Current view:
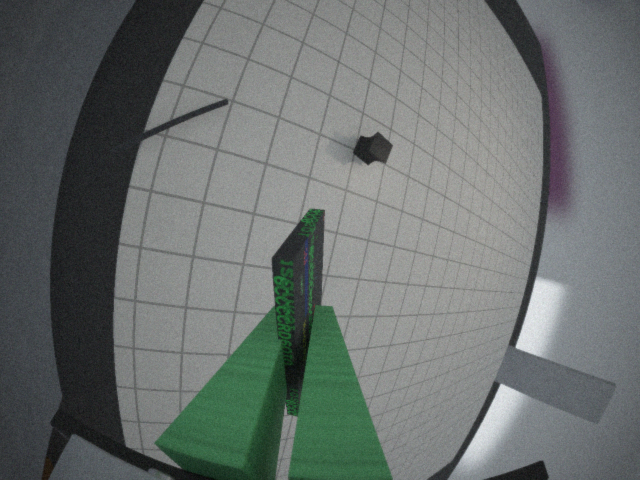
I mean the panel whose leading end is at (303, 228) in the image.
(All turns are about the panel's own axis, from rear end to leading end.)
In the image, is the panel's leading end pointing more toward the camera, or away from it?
toward
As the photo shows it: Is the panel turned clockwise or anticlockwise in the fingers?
clockwise
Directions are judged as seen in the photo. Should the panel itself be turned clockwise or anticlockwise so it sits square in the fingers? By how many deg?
anticlockwise, 9 deg
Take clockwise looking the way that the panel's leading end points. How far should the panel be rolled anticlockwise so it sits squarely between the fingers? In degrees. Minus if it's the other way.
-9
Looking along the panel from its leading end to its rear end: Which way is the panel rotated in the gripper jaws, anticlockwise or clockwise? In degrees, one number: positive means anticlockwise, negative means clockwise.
-9
